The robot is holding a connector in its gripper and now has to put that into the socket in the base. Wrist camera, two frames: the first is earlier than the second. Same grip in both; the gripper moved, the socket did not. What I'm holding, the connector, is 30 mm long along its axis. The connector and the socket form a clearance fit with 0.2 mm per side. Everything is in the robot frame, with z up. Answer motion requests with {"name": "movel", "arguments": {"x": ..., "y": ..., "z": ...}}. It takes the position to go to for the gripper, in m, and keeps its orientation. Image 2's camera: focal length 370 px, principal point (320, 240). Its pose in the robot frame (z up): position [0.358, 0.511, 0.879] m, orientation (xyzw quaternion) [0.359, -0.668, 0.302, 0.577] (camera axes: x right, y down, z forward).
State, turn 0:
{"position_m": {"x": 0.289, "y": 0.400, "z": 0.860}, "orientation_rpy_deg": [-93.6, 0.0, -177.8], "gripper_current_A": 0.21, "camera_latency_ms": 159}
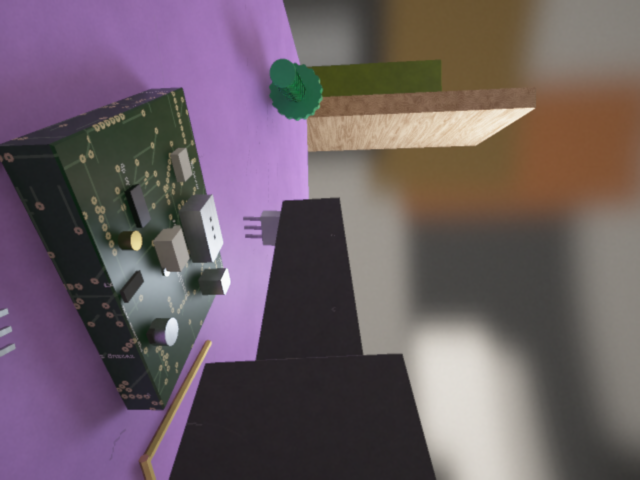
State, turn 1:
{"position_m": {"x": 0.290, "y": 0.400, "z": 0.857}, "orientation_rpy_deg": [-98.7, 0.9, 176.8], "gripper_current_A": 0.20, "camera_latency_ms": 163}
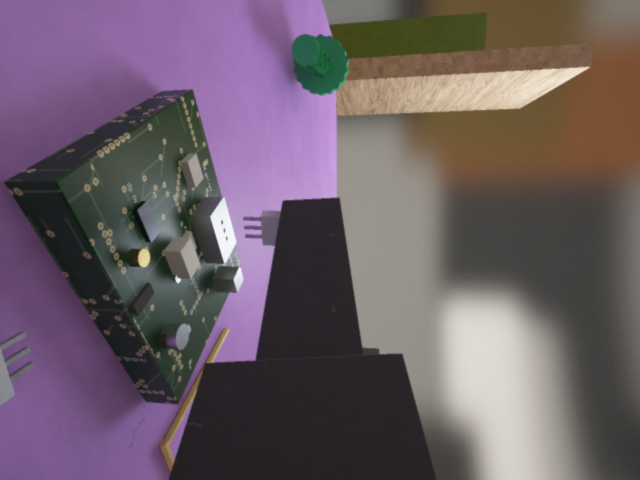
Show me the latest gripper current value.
0.20 A
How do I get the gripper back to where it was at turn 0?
{"name": "movel", "arguments": {"x": 0.289, "y": 0.400, "z": 0.860}}
